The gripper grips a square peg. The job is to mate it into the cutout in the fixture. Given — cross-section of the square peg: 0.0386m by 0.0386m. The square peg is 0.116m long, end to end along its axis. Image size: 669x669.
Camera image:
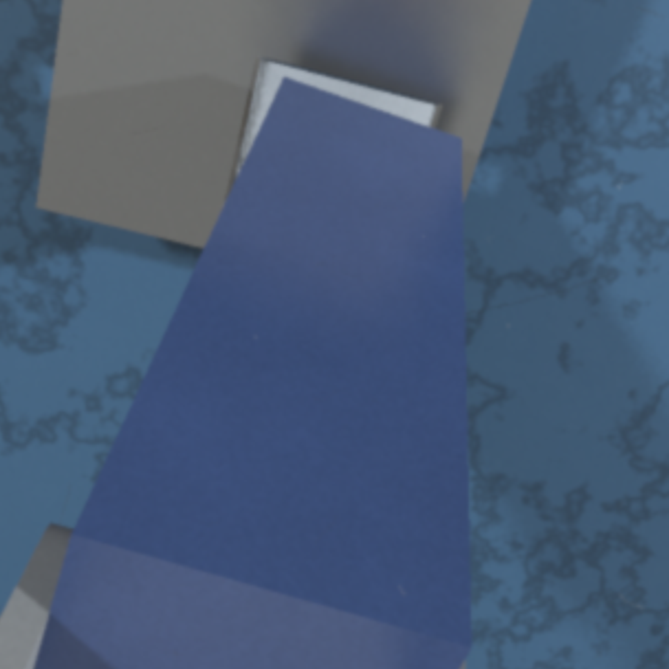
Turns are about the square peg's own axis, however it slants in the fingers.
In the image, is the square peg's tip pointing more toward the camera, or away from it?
Away
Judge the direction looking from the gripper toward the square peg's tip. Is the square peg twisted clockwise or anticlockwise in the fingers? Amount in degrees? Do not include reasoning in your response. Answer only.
0 deg
